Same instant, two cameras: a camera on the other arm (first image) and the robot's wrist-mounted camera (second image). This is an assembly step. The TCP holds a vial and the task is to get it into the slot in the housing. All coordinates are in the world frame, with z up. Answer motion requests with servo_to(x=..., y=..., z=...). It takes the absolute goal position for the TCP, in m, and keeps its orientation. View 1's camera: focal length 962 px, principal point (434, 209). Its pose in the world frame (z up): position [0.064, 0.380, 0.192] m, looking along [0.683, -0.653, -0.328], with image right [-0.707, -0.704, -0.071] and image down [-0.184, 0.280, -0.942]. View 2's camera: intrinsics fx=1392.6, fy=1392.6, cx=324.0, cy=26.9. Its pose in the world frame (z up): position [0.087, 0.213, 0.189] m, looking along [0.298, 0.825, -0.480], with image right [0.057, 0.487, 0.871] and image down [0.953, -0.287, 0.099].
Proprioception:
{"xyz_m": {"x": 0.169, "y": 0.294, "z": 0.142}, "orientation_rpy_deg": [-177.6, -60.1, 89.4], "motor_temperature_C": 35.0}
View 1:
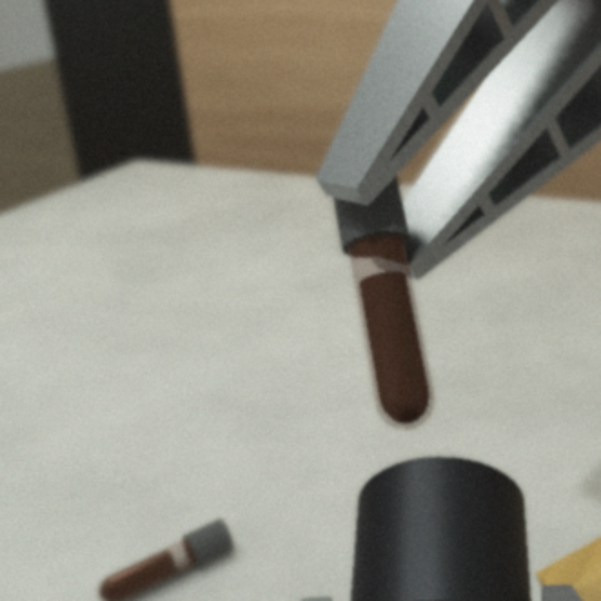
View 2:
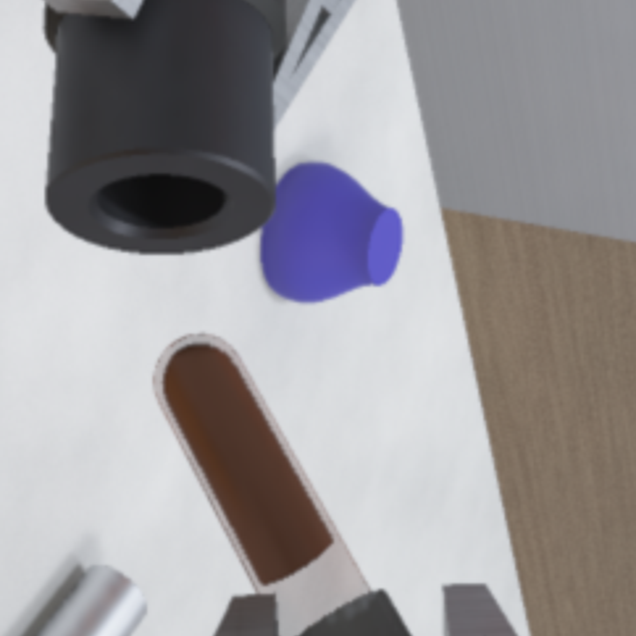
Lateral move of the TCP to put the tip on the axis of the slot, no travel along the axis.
servo_to(x=0.166, y=0.291, z=0.142)
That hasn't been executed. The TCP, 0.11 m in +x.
servo_to(x=0.279, y=0.294, z=0.142)
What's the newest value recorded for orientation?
[-177.6, -60.1, 89.4]
